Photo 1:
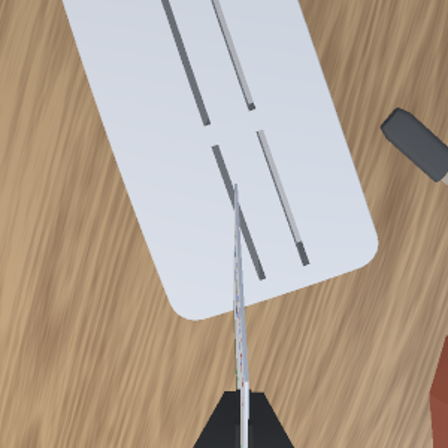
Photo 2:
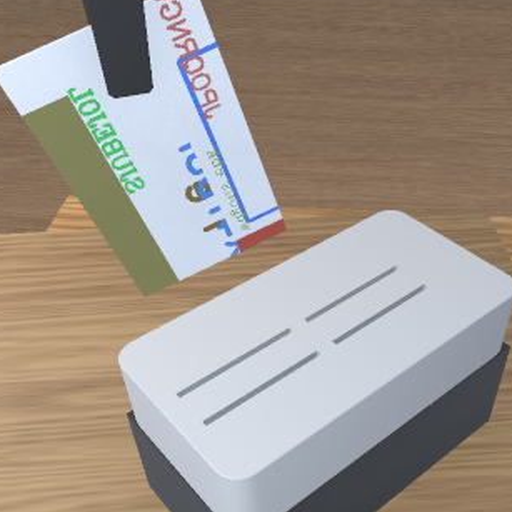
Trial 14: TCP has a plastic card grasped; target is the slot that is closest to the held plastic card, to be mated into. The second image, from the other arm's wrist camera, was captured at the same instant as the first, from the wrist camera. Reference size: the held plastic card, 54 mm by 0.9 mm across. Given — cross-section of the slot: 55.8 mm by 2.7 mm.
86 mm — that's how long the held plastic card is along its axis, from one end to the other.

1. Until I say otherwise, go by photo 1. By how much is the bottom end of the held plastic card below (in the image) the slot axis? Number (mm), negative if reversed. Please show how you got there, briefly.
Leading end at [235, 259], slot at [239, 214]
Gap along the axis ≈ 49.7 mm
Pushed straight in, it lands at [237, 221]
Its miss has a component of 7.7 px down in the image
Scale that way ≈ 2.54 px/mm
Offset = 7.7 / 2.54 = 3.0 mm
So: 3.0
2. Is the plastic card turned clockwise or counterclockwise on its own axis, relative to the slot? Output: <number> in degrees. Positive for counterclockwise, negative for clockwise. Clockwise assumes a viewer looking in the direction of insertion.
-19
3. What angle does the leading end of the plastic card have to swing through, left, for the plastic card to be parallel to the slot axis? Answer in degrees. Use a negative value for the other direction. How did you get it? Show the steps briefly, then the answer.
Leading end at [235, 259]
50 mm back along its center line: [240, 364]
If it were straight, that would be at [232, 318]
The difference has a component of 6.9 px right
At about 4.06 px/mm, that's 6.9 / 4.06 = 1.7 mm
Its tail end leans asin(1.7 / 50) = 2° that way, so its leading end points left
So: -2
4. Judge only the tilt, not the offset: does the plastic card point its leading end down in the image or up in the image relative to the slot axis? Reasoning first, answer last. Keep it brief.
Leading end at [235, 259]
50 mm back along its center line: [240, 364]
If it were straight, that would be at [232, 318]
The difference has a component of 48.7 px down in the image
At about 3.6 px/mm, that's 48.7 / 3.6 = 13.5 mm
Its tail end leans asin(13.5 / 50) = 16° that way, so its leading end points up in the image
So: Up
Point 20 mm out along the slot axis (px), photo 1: [238, 227]
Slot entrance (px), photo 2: [237, 361]
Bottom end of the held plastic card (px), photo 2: [216, 263]
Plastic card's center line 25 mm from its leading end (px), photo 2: [188, 209]
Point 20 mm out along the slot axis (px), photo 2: [232, 324]
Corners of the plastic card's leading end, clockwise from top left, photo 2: [148, 294], [282, 230], [283, 232], [148, 295]
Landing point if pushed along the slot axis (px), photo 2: [229, 361]
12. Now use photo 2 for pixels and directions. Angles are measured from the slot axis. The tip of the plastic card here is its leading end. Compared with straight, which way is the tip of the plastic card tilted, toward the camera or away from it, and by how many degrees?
Away from the camera, 5°
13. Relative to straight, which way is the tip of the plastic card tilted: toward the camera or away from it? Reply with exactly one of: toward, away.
away
